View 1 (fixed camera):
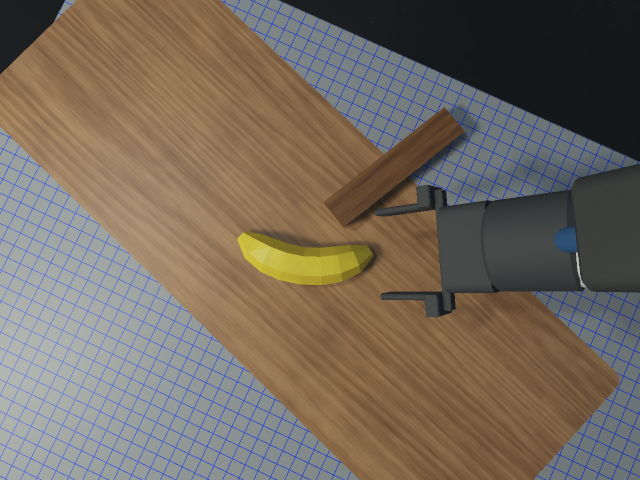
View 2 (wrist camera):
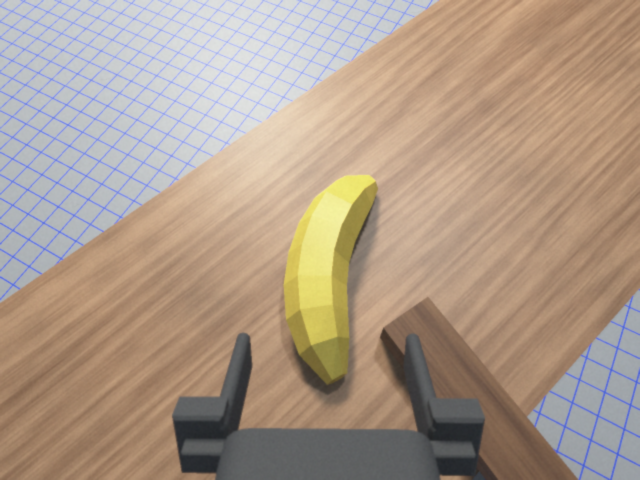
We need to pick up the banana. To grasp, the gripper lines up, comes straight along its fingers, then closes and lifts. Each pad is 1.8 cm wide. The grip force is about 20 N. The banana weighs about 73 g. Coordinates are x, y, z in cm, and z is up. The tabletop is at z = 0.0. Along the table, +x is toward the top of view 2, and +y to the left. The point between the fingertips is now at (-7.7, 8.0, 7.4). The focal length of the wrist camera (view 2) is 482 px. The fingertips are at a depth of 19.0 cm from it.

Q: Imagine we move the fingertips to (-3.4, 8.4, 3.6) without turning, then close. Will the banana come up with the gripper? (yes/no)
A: no
